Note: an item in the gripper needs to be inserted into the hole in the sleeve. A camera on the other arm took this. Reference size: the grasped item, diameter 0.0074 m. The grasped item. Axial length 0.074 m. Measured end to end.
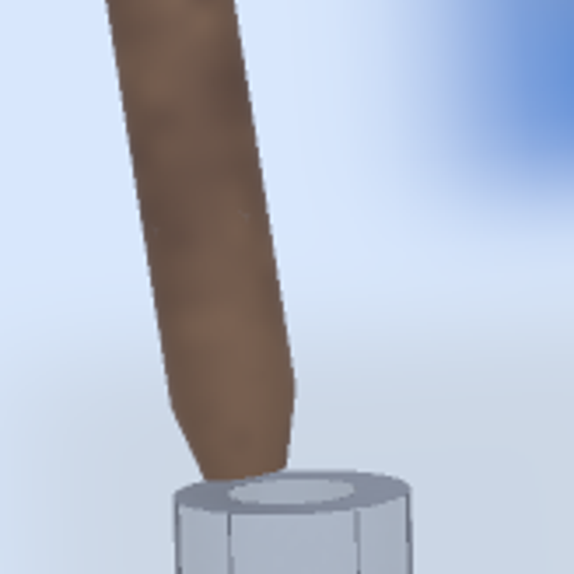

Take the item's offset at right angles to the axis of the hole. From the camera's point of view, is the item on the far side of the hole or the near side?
The near side
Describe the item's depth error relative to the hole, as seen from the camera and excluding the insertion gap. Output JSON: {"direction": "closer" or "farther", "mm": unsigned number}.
{"direction": "closer", "mm": 3.0}
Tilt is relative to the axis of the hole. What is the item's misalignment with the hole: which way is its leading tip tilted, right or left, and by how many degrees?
Right, 7 degrees
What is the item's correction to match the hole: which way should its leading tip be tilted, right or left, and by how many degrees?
Left, 7 degrees
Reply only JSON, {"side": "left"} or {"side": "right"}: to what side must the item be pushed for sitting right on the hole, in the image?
{"side": "right"}
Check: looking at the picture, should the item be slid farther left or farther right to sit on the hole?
Farther right
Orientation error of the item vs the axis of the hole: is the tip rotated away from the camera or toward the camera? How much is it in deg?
Toward, 2 deg
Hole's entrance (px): [292, 491]
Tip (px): [245, 472]
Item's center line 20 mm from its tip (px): [191, 131]
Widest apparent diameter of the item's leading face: 84 px
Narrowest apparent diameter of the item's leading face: 11 px
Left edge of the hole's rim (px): [227, 493]
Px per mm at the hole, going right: 16.8
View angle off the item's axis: 82 deg
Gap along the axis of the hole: 1.8 mm
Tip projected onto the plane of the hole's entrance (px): [246, 502]
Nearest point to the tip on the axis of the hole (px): [291, 461]
